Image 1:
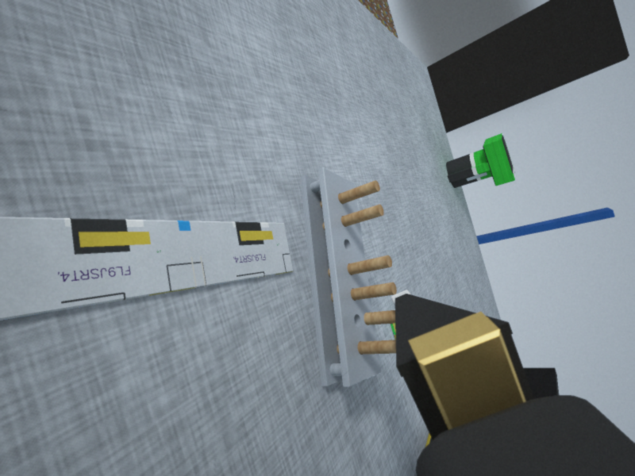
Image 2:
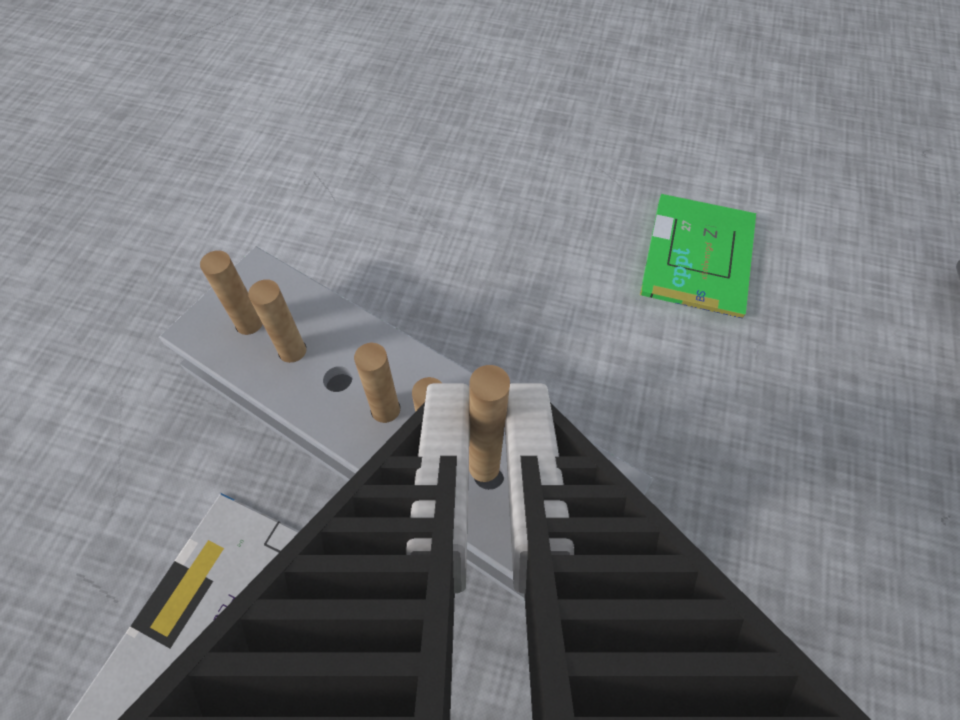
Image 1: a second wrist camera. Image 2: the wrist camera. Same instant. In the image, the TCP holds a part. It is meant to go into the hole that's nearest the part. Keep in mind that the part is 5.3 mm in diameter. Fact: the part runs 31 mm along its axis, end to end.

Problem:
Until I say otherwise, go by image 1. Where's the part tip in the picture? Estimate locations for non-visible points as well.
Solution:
(366, 318)
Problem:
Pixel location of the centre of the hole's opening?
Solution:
(357, 320)
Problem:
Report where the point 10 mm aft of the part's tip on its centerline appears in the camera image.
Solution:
(387, 317)
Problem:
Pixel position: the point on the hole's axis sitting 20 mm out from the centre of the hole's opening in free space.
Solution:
(398, 316)
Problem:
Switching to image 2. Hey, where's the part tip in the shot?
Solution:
(484, 466)
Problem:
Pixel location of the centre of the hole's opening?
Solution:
(489, 474)
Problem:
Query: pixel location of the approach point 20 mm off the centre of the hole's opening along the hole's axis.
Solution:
(490, 429)
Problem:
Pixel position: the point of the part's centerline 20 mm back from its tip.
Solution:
(487, 418)
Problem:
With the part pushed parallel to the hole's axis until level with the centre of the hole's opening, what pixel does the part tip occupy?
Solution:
(484, 477)
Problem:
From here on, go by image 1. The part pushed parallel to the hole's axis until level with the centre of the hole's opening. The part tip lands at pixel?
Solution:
(356, 319)
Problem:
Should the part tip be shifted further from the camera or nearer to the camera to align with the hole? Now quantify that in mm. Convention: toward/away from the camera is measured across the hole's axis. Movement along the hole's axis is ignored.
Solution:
Further, 1 mm
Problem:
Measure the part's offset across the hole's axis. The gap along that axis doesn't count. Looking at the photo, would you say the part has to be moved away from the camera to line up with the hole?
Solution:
Yes
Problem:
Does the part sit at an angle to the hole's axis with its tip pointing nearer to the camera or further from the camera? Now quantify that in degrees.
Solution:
Nearer, 1°
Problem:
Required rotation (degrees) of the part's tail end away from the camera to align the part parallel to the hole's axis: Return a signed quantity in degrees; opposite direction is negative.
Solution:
-1
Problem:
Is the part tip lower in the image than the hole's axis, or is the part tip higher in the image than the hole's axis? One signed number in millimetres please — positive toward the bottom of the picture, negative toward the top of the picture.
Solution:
0
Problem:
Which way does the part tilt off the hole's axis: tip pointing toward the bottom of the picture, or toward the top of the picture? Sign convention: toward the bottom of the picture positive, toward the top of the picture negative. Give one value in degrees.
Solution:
-1
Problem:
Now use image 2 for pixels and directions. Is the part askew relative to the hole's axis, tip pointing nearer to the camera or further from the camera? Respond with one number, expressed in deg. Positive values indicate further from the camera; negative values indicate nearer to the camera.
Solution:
0
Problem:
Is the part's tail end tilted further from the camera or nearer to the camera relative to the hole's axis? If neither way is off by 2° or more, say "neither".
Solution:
neither
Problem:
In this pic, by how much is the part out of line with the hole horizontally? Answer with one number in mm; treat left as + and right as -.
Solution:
+1 mm
